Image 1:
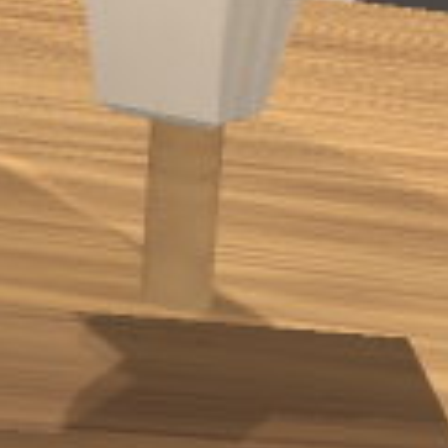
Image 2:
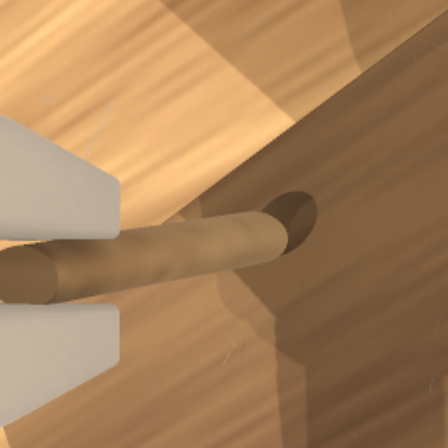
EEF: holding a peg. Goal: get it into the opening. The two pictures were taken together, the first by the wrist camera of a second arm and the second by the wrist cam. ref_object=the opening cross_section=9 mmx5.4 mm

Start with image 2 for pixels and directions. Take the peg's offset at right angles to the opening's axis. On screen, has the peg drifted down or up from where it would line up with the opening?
Down

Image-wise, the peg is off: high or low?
Low

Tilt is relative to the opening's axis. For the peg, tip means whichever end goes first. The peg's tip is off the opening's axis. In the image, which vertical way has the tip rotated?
Up

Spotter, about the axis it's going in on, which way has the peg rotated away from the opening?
Clockwise

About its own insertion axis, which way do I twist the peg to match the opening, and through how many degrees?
Counterclockwise, through 26.5 degrees.
